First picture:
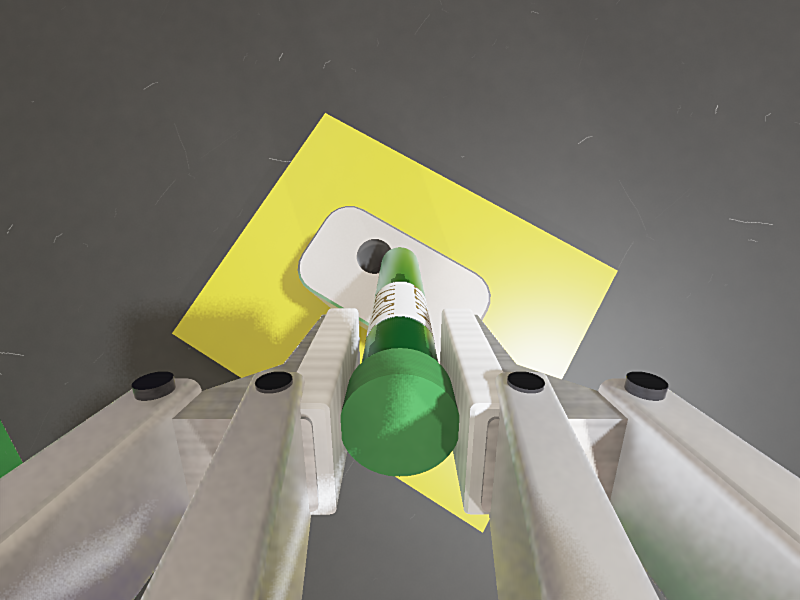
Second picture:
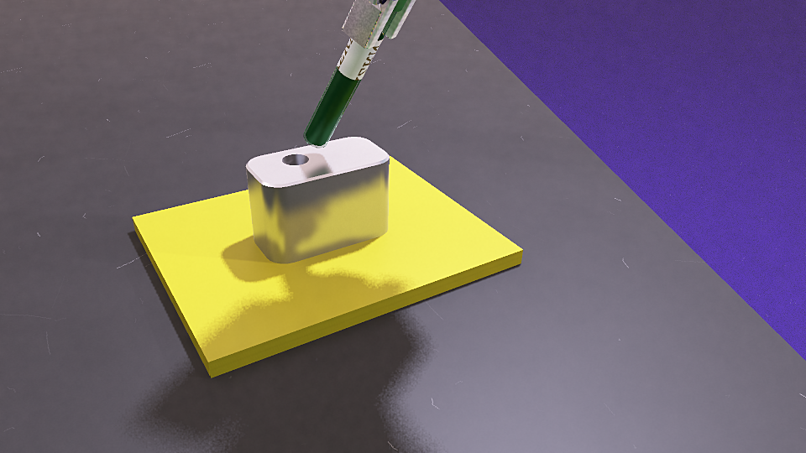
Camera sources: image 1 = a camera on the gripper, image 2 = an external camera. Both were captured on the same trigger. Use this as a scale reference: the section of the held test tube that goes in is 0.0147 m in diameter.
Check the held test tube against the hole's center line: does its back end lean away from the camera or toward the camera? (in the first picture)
toward
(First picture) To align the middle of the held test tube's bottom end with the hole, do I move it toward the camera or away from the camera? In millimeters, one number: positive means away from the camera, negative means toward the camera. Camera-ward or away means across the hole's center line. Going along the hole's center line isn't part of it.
+8.3
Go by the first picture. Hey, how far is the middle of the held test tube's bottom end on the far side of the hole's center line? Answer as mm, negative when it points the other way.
-8.3
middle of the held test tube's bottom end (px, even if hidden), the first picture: (399, 264)
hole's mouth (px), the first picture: (374, 256)
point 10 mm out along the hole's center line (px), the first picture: (372, 249)
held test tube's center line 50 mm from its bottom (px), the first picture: (399, 306)
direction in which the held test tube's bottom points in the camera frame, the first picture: [0.00, -0.32, 0.95]
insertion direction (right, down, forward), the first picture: [0.01, 0.18, 0.98]
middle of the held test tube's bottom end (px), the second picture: (314, 140)
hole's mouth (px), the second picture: (295, 159)
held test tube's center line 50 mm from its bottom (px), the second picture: (349, 72)
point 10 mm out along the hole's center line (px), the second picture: (294, 143)
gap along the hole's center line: 9.6 mm
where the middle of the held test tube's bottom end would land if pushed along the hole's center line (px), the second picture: (315, 155)
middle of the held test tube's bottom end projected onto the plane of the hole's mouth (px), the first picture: (400, 270)
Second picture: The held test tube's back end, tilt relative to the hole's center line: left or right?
right
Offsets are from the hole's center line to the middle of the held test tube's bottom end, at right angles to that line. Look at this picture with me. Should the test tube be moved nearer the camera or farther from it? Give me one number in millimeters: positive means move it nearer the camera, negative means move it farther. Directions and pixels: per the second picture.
+5.0 mm
